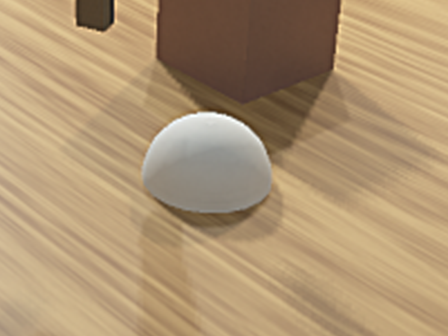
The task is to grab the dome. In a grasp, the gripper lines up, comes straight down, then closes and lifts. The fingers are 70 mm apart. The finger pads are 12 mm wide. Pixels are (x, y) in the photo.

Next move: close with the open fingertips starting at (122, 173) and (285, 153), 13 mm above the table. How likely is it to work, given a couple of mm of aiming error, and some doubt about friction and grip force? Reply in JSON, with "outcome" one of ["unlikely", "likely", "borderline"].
{"outcome": "borderline"}
